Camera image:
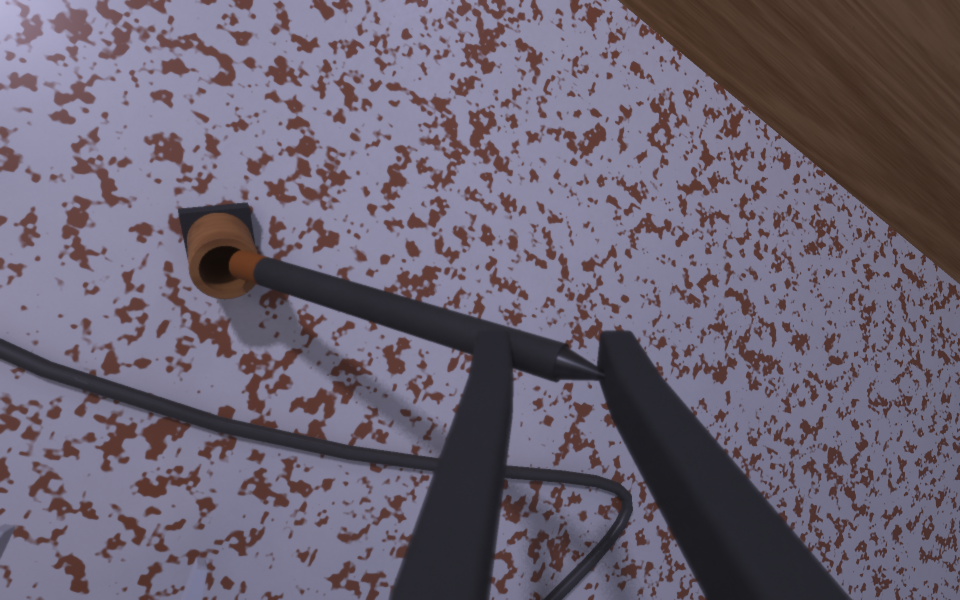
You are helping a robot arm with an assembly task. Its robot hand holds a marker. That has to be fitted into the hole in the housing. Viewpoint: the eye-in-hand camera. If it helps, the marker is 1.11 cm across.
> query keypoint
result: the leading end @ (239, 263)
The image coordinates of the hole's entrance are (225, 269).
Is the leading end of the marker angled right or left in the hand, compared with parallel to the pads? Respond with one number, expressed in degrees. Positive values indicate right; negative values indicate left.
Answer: -58.4
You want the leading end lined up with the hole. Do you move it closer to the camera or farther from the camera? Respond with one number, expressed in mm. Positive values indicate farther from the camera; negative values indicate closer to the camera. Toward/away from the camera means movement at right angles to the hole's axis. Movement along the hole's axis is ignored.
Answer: 2
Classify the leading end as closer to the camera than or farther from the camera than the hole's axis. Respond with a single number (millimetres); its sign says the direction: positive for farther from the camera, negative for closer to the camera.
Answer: -2
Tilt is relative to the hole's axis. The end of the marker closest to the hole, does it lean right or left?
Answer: It leans left.
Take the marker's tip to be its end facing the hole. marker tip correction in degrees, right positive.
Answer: 32.8
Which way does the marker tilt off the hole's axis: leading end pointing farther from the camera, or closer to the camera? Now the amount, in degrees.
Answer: Closer, 1.0°
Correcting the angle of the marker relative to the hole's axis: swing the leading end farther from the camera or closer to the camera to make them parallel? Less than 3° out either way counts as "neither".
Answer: neither
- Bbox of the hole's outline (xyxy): [198, 245, 252, 291]
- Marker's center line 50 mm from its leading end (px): (334, 293)
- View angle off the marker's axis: 39.3°
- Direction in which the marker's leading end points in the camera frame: [-0.85, -0.23, 0.47]
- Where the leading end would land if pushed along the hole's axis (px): (239, 261)
